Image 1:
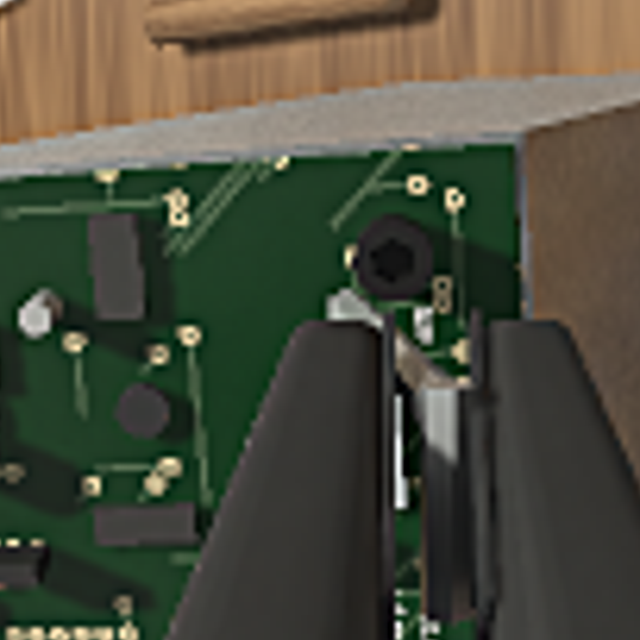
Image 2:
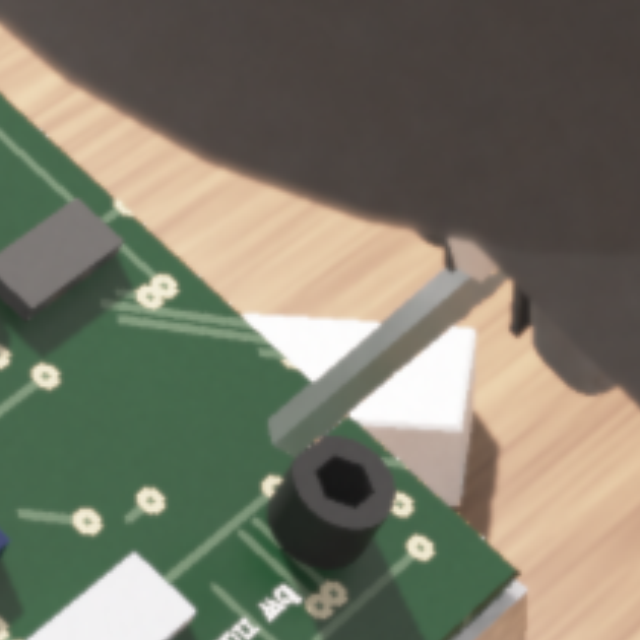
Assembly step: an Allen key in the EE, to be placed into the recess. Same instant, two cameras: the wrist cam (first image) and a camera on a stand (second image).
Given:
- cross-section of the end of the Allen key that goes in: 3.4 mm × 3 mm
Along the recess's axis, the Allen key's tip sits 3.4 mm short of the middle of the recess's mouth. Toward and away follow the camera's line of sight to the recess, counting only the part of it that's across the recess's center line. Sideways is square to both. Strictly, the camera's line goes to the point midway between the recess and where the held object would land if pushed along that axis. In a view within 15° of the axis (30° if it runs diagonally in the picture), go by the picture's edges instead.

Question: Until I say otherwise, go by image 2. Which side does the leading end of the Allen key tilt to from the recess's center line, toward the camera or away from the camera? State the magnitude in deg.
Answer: Away, 2°
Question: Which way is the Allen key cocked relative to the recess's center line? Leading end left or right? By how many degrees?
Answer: Left, 11°
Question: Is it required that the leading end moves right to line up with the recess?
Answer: Yes
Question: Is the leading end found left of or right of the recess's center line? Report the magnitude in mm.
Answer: Left, 5 mm
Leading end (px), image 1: (347, 307)
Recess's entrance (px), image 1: (392, 261)
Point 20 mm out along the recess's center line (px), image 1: (390, 306)
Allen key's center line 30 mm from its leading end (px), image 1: (420, 384)
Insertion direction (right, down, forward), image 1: [0.00, -0.14, 0.99]
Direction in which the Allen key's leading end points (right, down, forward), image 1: [-0.20, -0.11, 0.97]
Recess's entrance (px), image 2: (344, 481)
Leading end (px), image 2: (288, 434)
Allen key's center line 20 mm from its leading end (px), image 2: (450, 296)
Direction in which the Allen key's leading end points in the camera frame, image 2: [-0.48, 0.38, 0.79]
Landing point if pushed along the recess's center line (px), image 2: (270, 463)
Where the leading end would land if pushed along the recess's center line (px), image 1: (348, 299)
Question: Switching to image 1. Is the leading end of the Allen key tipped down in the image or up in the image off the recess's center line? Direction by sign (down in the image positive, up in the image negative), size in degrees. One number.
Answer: 1
